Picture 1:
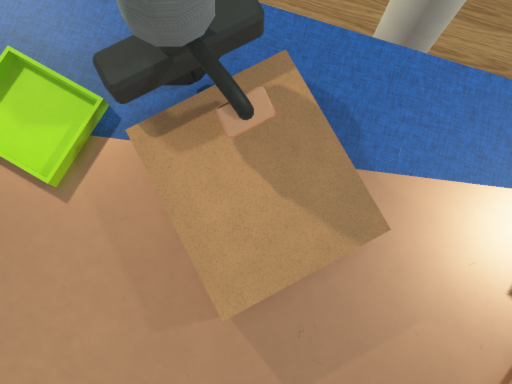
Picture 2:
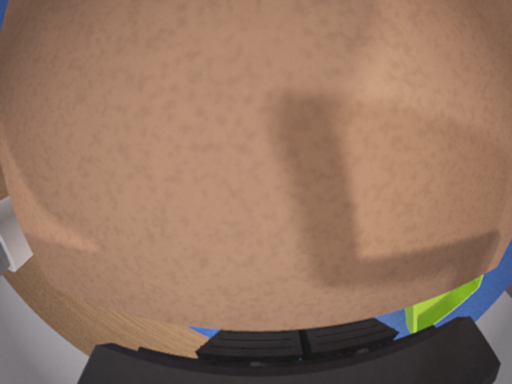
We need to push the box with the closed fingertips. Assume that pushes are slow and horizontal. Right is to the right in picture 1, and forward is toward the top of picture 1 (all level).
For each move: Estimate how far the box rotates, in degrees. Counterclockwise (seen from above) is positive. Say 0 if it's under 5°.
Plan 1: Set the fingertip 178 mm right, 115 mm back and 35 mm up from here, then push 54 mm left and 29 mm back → -17
